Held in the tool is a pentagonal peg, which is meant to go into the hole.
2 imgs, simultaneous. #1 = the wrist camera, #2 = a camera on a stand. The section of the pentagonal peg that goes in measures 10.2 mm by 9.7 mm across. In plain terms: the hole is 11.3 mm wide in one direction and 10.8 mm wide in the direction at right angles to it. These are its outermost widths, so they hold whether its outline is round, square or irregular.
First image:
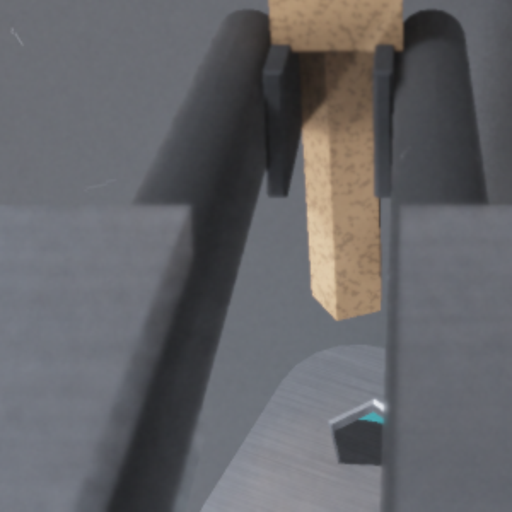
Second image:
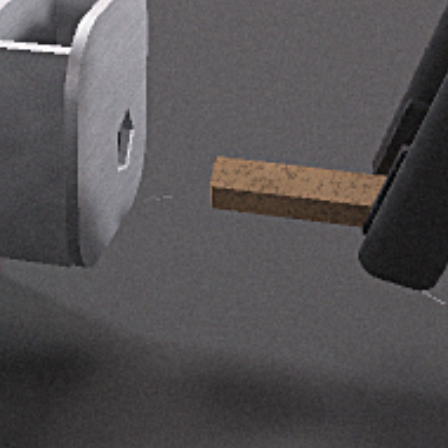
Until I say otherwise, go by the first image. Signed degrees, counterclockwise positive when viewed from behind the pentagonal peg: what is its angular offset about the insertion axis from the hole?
+21.9
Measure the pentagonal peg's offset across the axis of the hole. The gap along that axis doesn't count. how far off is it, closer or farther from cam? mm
farther, 11 mm
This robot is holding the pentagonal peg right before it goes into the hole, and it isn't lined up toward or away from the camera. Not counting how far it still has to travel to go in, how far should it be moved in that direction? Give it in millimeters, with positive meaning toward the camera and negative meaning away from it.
+11 mm
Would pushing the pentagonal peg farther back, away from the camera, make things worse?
Yes
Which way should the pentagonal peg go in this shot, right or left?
It should go right.
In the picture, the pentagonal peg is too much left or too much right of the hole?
Too much left
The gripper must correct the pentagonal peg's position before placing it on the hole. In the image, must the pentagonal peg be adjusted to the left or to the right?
To the right
